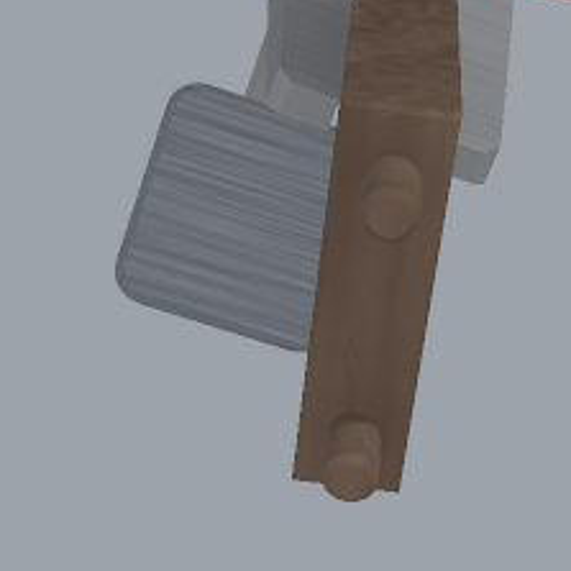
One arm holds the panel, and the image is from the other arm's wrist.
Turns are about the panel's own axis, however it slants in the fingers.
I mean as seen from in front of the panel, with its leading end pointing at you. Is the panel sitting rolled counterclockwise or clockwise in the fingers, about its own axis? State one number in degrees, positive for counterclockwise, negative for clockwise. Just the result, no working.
+13.1
